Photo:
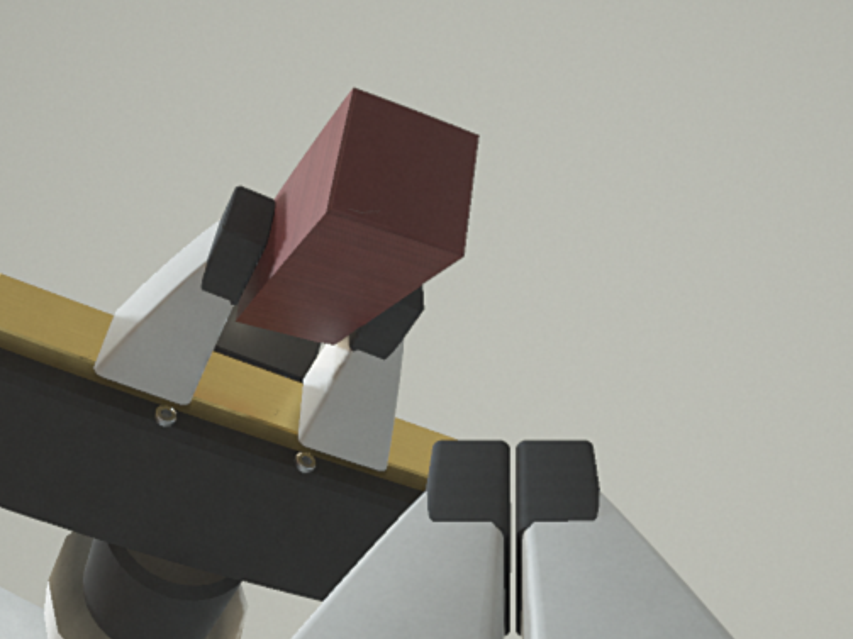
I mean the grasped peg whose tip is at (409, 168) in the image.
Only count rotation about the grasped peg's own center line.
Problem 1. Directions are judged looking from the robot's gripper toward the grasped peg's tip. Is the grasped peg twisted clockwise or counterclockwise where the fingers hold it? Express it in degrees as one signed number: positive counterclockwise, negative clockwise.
-7
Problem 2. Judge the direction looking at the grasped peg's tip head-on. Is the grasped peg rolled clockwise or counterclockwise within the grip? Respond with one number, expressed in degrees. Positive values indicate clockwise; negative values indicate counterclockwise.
-7
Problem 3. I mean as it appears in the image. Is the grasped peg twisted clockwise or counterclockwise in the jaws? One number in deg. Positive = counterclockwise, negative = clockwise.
7
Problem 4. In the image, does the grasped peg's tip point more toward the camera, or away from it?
toward
